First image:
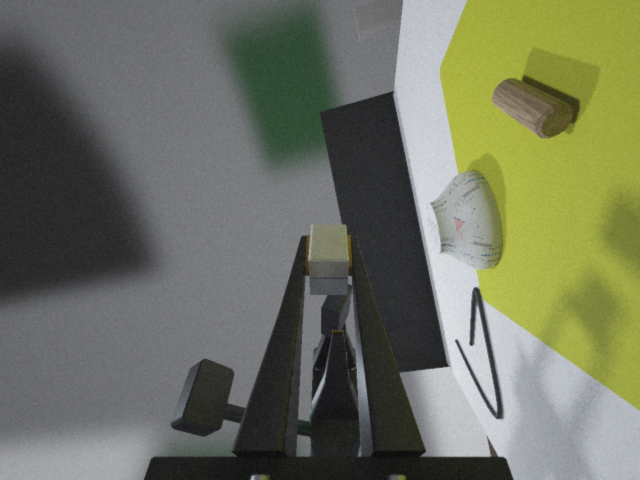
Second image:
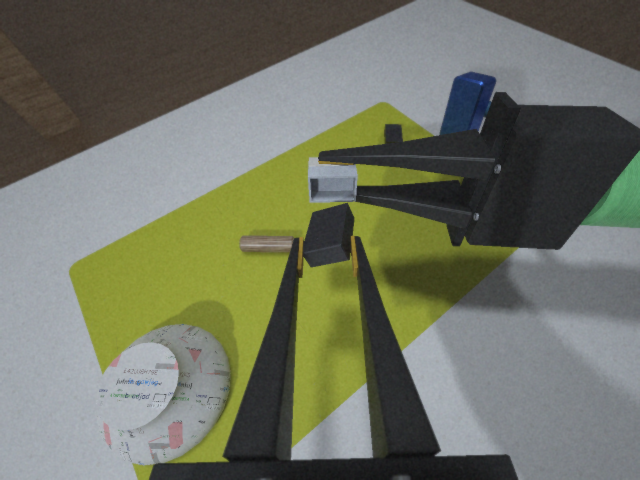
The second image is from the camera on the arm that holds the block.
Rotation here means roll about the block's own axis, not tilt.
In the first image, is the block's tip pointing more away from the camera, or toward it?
toward
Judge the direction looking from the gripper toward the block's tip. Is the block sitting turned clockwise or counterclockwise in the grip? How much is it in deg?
23° counterclockwise
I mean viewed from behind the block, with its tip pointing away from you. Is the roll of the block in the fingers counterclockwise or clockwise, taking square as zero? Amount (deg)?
23° counterclockwise
